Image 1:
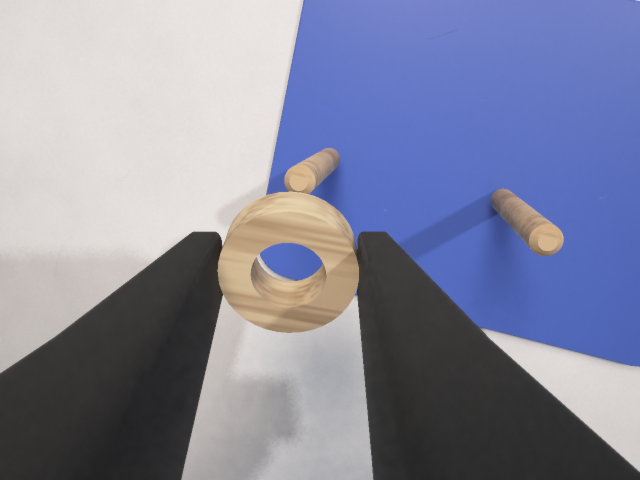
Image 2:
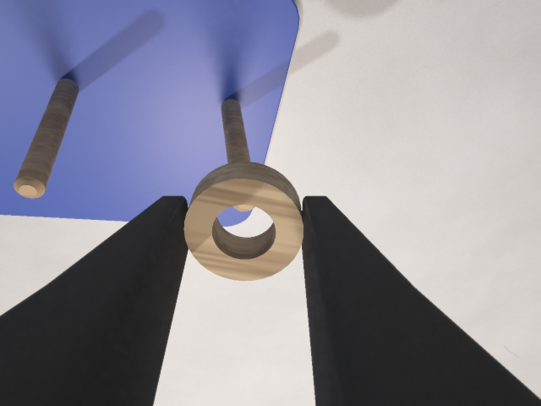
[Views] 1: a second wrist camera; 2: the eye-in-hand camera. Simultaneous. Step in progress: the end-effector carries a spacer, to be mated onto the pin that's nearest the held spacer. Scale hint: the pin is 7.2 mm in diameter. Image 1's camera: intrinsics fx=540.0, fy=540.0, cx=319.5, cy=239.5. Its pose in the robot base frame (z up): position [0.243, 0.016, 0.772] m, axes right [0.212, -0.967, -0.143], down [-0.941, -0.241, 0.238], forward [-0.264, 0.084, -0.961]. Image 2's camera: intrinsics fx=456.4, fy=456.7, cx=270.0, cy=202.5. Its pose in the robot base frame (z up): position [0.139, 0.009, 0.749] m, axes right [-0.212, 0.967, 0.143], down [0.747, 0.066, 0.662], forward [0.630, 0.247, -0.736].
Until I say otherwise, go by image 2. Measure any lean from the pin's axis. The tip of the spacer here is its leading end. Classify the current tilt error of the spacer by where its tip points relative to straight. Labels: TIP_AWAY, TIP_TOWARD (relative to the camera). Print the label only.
TIP_AWAY
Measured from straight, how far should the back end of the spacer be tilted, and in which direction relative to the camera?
14.7°, away from the camera
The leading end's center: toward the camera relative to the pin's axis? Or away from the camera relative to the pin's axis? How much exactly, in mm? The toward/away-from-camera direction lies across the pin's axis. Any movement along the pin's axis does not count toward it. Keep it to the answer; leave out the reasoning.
toward, 12 mm
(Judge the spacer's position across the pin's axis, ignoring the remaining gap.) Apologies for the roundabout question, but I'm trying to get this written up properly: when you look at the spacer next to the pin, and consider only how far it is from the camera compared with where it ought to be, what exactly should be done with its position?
Move it farther from the camera
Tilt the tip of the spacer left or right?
Left
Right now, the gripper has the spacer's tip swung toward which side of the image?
Right
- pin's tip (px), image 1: [298, 181]
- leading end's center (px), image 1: [290, 251]
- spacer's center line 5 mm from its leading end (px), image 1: [289, 264]
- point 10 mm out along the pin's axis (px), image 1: [289, 188]
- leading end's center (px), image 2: [245, 212]
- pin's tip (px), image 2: [245, 205]
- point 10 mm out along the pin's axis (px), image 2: [249, 230]
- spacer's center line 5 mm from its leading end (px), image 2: [244, 222]
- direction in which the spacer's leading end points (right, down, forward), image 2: [0.00, -0.47, 0.88]
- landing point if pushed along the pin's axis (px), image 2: [239, 172]
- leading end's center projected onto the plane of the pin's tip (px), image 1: [304, 234]
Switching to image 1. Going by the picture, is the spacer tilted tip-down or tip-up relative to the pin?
tip-up
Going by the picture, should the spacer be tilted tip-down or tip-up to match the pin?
tip-down
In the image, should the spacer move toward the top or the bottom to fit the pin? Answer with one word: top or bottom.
top
